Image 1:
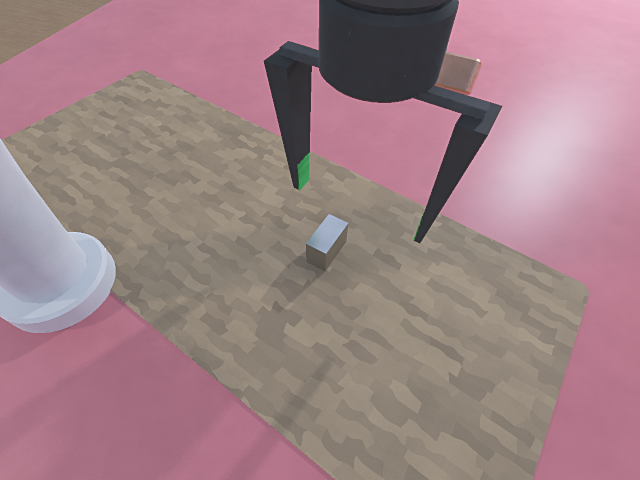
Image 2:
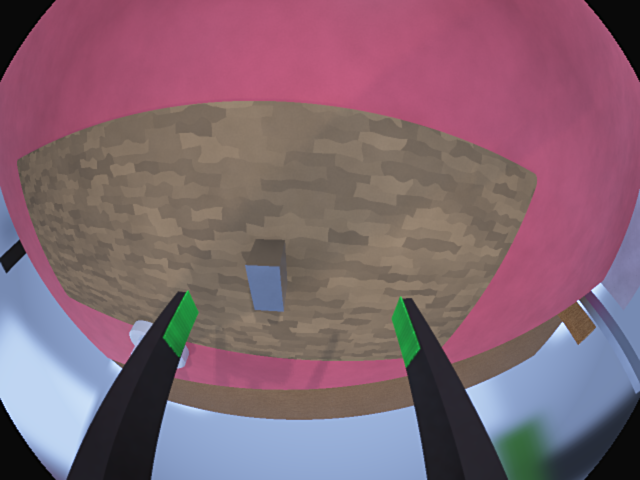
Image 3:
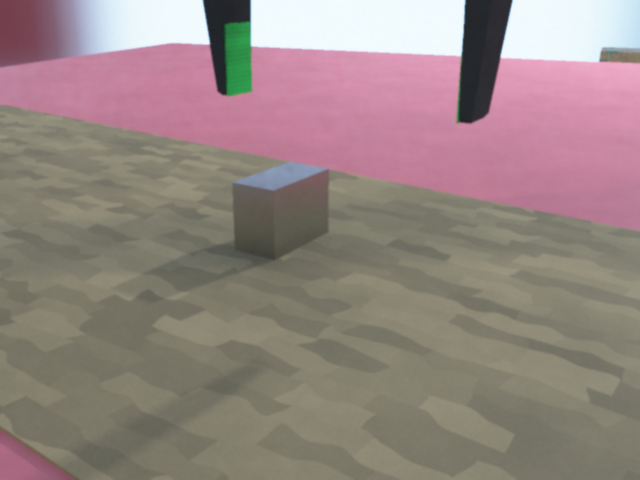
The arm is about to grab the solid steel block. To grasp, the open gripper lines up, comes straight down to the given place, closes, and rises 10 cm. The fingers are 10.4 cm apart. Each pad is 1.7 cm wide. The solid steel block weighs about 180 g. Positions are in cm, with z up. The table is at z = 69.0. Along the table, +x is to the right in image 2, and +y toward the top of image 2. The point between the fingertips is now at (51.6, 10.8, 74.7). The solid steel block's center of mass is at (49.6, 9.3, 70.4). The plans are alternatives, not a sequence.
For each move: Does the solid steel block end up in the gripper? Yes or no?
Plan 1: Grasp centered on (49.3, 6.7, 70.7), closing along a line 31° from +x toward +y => No
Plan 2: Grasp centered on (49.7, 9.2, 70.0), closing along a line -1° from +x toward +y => Yes
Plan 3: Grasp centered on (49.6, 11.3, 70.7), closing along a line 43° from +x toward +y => No
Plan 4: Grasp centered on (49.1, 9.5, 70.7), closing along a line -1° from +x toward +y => Yes
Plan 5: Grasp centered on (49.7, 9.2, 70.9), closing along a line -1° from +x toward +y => Yes
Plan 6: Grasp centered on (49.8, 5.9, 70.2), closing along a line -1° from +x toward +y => No
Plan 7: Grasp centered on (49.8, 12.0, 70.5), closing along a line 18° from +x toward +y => No
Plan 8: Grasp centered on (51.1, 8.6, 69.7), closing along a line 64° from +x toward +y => No
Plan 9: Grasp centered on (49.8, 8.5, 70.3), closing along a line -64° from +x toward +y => Yes
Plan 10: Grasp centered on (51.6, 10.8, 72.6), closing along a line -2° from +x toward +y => No
